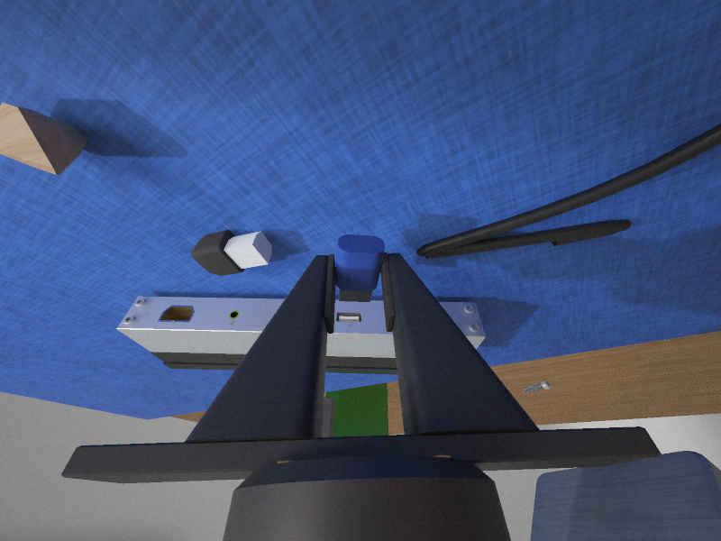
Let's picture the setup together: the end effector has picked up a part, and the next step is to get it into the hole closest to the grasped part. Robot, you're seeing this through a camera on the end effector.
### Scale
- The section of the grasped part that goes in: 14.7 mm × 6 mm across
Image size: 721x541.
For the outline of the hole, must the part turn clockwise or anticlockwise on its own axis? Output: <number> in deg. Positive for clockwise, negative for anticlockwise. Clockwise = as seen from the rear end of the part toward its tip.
3
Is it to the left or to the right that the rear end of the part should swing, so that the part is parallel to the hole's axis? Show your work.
Tip at (354, 296)
30 mm back along its center line: (360, 249)
If it were straight, that would be at (352, 252)
The difference has a component of 8.9 px to the right
At about 2.59 px/mm, that's 8.9 / 2.59 = 3.4 mm
Its rear end leans asin(3.4 / 30) = 7° that way, so its tip points to the left
Answer: Left
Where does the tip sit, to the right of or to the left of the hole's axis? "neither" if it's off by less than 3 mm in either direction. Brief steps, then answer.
Tip at (354, 296), hole at (348, 317)
Gap along the axis ≈ 37.1 mm
Pushed straight in, it lands at (356, 333)
Its miss has a component of 6.3 px to the right
Scale that way ≈ 1.7 px/mm
Offset = 6.3 / 1.7 = 3.7 mm
Answer: Right
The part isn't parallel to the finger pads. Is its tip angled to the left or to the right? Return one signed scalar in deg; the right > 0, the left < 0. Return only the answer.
-6
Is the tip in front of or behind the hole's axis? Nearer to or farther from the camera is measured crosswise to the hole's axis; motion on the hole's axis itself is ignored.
In front
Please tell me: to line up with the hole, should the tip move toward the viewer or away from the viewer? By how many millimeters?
10.9 mm away
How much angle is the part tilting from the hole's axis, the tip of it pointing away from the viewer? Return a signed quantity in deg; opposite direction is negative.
-3
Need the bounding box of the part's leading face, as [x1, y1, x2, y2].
[338, 291, 370, 302]
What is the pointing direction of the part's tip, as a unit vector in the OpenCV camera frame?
[-0.10, 0.68, 0.73]
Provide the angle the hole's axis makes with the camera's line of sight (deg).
30
